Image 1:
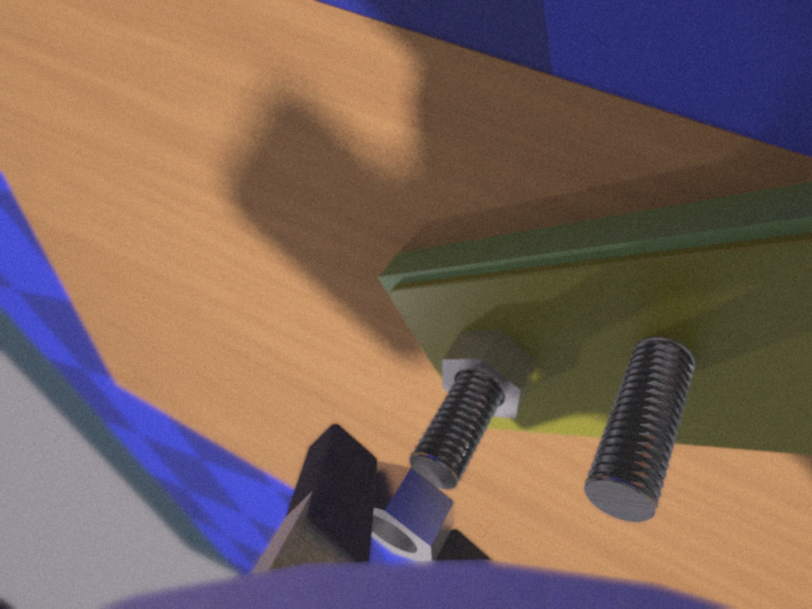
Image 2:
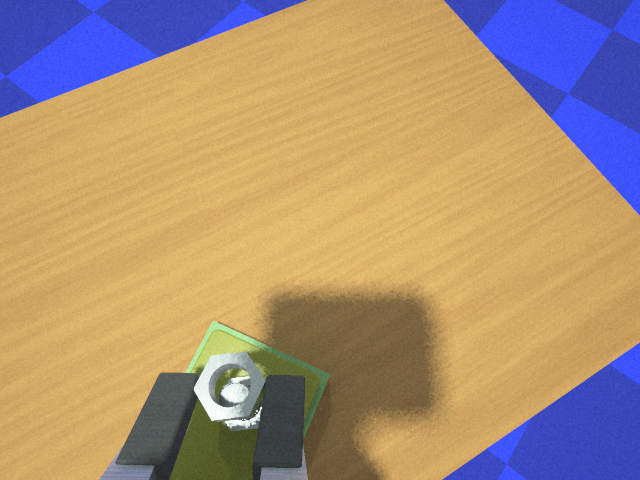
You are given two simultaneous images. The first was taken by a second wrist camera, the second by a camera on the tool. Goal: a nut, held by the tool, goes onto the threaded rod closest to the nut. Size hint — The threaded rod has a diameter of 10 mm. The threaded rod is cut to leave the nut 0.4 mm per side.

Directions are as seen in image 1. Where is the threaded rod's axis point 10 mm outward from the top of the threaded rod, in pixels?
[404, 522]

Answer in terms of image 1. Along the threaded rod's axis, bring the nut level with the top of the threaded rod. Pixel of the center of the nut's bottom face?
[423, 474]

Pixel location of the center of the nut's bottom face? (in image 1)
[413, 490]

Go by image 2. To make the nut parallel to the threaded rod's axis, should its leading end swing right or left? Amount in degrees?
0°

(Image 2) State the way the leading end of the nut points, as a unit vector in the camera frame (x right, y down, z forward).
[-0.02, 0.42, 0.91]

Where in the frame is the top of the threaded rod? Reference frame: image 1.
[432, 473]

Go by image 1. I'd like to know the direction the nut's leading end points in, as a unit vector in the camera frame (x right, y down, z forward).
[0.50, -0.67, 0.56]

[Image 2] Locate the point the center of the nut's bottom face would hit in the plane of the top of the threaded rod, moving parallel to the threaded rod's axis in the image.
[236, 389]

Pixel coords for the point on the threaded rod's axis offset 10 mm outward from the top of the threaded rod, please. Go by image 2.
[229, 398]

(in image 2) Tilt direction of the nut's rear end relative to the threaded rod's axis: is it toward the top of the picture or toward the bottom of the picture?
up

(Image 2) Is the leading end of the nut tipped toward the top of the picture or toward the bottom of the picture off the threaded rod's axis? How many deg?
down, 3°

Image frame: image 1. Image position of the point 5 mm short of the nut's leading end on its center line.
[399, 515]

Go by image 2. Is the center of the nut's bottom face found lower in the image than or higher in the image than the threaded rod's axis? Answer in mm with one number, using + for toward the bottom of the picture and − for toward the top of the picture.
-2.9

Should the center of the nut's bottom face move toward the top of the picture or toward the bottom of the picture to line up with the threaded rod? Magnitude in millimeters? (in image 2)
down, 2.9 mm

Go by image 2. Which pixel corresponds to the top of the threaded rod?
[235, 400]

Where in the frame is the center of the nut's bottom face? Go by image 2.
[234, 388]

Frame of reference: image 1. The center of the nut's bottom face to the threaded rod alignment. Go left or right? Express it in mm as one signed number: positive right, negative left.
1.2
